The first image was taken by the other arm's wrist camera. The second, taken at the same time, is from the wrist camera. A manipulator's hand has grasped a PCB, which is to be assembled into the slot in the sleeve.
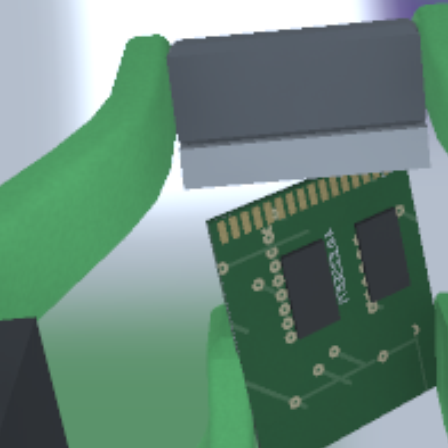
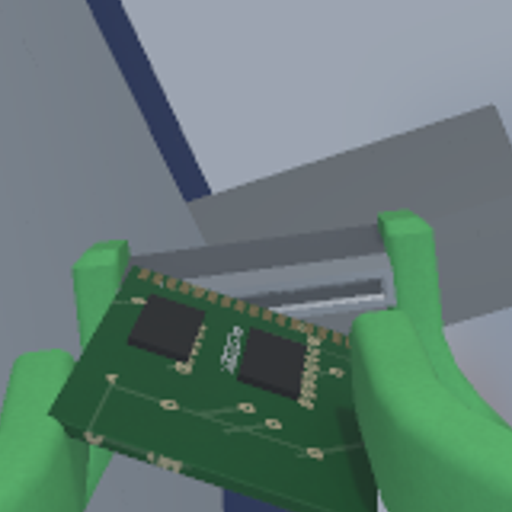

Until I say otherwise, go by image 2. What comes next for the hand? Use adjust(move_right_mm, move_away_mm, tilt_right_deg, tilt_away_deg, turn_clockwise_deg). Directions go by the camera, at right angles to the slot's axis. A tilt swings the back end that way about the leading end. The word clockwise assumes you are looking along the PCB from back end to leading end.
adjust(0.1, -0.1, 5, -3, -25)
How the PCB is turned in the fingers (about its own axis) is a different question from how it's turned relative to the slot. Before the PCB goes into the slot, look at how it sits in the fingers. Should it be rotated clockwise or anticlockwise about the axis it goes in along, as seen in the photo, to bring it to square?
It should be rotated anticlockwise.
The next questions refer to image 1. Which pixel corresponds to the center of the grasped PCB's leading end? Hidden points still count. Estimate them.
(308, 180)
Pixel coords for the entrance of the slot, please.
(306, 170)
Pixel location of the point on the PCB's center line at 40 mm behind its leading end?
(354, 395)
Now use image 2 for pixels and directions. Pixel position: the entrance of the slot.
(254, 304)
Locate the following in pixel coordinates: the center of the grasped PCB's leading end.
(253, 309)
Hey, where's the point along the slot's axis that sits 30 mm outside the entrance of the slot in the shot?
(252, 391)
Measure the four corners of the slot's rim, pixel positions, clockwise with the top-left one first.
(126, 314), (380, 281), (382, 294), (129, 327)
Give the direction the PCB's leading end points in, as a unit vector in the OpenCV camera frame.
[0.11, -0.25, 0.96]
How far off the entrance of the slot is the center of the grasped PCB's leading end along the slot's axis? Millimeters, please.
1.7 mm
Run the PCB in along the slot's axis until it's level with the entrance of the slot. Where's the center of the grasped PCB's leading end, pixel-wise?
(253, 305)
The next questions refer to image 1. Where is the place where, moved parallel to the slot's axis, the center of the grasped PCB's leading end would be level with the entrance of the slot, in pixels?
(307, 170)
